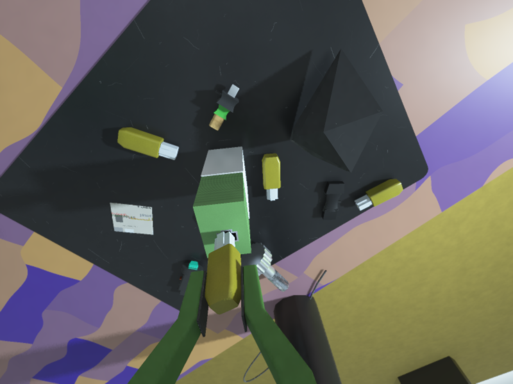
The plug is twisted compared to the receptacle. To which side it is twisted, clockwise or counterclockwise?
Counterclockwise
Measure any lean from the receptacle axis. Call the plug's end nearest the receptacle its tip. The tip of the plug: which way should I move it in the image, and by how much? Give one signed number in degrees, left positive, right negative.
-2°
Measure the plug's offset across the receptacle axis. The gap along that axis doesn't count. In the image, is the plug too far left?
Yes
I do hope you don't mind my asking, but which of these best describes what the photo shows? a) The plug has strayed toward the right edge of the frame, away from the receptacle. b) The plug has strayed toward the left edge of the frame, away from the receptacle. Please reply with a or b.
b
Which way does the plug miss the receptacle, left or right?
left
